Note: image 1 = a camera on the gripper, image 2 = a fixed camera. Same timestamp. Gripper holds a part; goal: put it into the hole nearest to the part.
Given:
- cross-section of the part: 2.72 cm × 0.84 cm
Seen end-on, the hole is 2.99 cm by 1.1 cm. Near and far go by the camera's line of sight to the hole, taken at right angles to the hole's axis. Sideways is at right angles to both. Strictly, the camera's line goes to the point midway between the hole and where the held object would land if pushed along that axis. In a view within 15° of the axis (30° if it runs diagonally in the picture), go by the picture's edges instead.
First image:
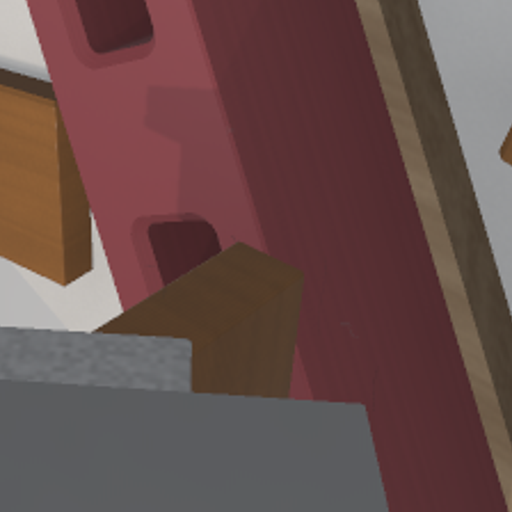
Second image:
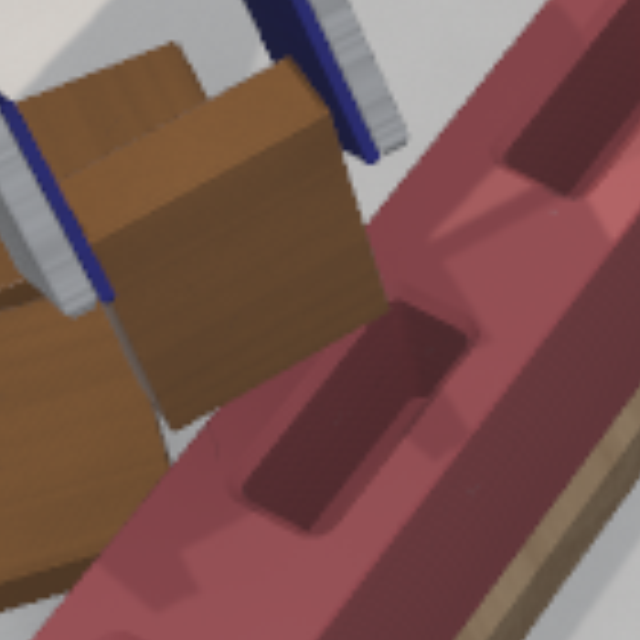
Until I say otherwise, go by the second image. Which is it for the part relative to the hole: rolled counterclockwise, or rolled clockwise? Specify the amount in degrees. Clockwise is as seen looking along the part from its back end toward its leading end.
Clockwise, 25.4°

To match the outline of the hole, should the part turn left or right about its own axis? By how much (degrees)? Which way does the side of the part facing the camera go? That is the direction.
Right, 25.4°

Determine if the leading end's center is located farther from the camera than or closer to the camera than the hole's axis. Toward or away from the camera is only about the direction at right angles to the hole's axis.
Farther

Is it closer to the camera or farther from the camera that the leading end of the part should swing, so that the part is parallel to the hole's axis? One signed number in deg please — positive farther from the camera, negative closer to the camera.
-1.7

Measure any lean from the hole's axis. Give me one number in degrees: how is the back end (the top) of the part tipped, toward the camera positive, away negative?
+1.7°

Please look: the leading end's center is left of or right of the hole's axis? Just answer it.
Left

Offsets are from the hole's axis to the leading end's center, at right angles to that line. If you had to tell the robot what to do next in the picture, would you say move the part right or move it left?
I'd say move it right.

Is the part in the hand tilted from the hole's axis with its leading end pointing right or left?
Right
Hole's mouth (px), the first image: (206, 346)
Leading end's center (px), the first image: (261, 364)
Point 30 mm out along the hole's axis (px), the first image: (17, 500)
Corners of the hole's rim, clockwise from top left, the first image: (136, 228), (204, 224), (280, 472), (208, 459)
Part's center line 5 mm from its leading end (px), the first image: (234, 386)
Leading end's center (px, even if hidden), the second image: (266, 348)
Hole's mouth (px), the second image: (354, 406)
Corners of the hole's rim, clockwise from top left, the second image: (390, 287), (472, 329), (317, 531), (233, 486)
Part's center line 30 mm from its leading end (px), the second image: (206, 194)
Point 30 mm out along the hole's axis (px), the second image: (311, 248)
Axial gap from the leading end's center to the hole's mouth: 3.7 mm
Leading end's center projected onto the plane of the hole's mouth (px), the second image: (271, 366)
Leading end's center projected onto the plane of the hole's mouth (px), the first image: (279, 347)

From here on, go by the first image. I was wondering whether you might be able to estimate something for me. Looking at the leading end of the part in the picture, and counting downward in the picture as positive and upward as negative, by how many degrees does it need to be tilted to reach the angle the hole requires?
-2.2°

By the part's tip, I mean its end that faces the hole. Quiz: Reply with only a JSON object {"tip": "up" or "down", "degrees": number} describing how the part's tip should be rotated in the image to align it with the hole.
{"tip": "up", "degrees": 2.2}
